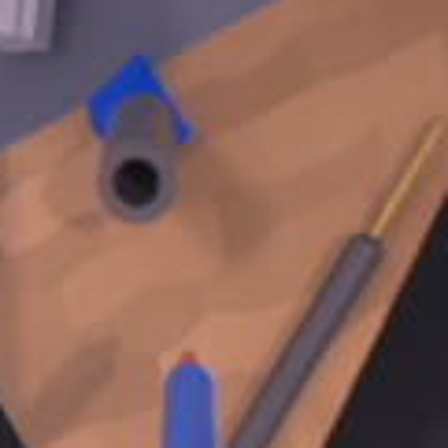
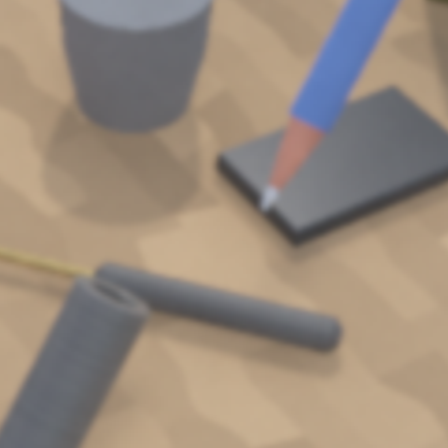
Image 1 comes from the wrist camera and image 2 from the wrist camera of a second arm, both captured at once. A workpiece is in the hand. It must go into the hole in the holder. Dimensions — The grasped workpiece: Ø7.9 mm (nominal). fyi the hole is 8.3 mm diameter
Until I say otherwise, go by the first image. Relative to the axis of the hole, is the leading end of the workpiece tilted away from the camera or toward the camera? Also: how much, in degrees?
away, 0.9°
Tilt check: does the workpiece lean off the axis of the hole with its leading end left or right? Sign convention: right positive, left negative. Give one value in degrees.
1.0
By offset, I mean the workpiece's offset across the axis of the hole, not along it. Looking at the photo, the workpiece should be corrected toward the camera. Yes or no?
Yes
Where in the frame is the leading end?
x=188, y=346
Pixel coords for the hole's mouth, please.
x=136, y=183
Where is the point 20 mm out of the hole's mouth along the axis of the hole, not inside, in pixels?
x=133, y=218
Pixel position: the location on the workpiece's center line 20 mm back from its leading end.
x=188, y=394
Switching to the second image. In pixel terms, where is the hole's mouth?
x=114, y=293
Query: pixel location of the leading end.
x=263, y=209
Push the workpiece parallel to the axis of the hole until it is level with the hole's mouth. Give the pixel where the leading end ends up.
x=204, y=319
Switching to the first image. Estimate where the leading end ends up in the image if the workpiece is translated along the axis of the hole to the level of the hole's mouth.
x=186, y=300
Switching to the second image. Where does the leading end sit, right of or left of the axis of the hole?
right
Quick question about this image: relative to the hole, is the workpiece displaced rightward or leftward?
It's displaced rightward.
